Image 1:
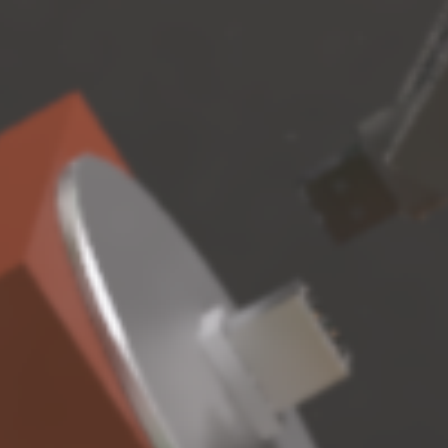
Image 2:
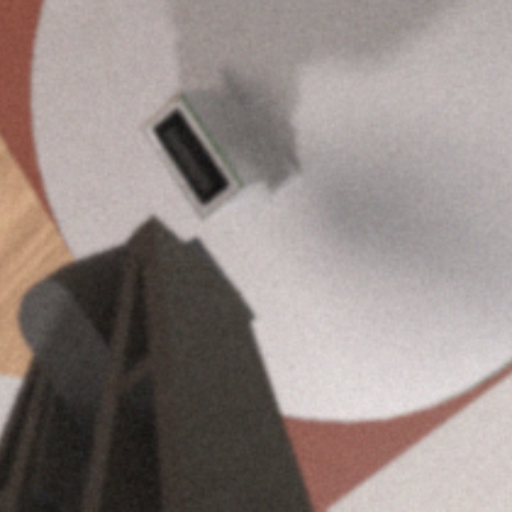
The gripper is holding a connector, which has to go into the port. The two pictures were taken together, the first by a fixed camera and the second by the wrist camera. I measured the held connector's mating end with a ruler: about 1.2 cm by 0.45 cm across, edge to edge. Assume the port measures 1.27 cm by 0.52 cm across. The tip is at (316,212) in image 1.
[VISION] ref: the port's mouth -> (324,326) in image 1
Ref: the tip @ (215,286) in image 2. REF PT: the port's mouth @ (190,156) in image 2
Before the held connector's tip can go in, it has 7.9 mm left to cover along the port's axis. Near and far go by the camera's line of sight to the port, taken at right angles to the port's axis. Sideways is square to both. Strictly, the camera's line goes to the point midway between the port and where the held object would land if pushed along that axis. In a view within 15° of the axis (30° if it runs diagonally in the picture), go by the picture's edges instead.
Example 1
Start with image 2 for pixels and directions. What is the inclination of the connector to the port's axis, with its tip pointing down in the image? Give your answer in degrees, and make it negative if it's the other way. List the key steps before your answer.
Tip at (215,286)
30 mm back along its center line: (107,343)
If it were straight, that would be at (108,344)
The difference has a component of 1.5 px up in the image
At about 10.69 px/mm, that's 1.5 / 10.69 = 0.1 mm
Its rear end leans asin(0.1 / 30) = 0° that way
So: 0
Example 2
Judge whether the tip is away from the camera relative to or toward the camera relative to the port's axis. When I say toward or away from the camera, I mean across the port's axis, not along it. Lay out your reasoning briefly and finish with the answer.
Image 2: tip at (215,286), port at (190,156)
Image 1: tip at (316,212), port at (324,326)
Let g be the gap along the axis, d the offset away from image 2's camera, and s the offset downward in image 2
s ≈ 16.0 mm
In image 2 it looks 0.5 mm out along the axis: 0.39 g + 0.92 d - 0.12 s = 0.5
In image 1 it looks 7.7 mm out along the axis: 0.98 g + 0.18 d = 7.7
Solving: g = 8.0 mm, d = -0.8 mm
So: Toward
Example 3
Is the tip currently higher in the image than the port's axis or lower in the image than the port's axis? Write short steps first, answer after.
Tip at (215,286), port at (190,156)
Gap along the axis ≈ 7.9 mm
Pushed straight in, it lands at (236,275)
Its miss has a component of 127.4 px down in the image
Scale that way ≈ 7.94 px/mm
Offset = 127.4 / 7.94 = 16.0 mm
So: Lower
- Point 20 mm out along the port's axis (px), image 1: (434,263)
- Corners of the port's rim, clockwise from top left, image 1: (303,287), (345,353), (345,364), (303,297)
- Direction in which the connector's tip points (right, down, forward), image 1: [-0.87, 0.49, 0.06]
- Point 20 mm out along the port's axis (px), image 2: (127,171)
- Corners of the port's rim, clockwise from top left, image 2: (150,128), (178,105), (232,185), (203,208)
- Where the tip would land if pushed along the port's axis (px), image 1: (273,237)
